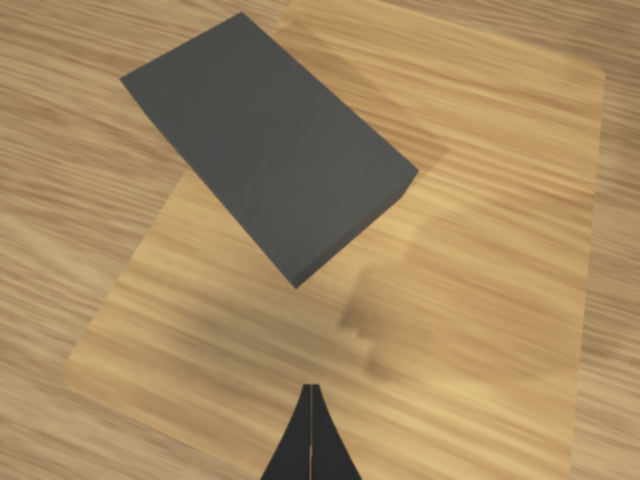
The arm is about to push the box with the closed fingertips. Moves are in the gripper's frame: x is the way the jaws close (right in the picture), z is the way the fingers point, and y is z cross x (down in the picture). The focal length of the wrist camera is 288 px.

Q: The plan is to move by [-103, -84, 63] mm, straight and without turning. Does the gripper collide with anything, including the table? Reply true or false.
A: false
